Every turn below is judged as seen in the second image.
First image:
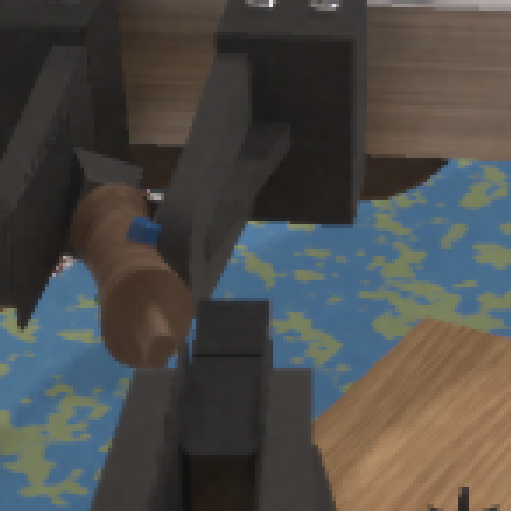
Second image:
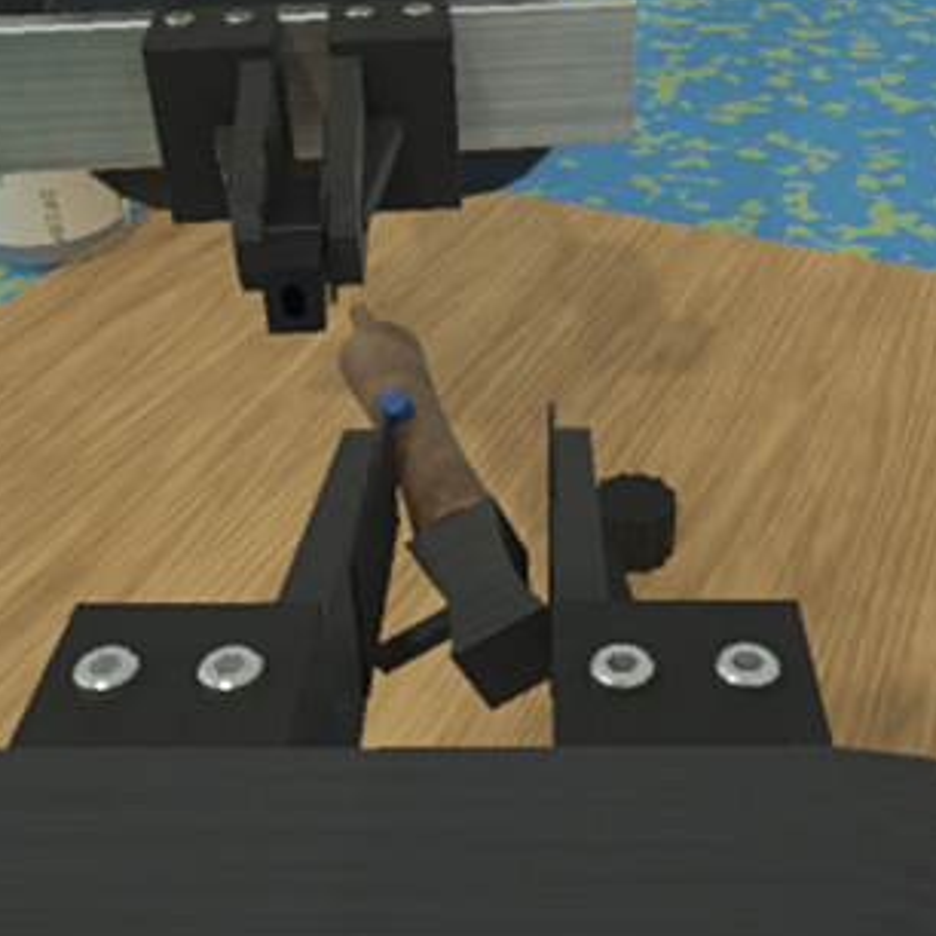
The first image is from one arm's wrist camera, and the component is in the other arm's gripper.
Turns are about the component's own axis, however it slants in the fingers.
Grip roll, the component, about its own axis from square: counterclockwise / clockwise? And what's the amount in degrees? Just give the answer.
Counterclockwise, 20°

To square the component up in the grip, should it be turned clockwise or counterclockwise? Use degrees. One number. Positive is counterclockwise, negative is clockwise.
-20

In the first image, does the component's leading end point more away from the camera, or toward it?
Toward
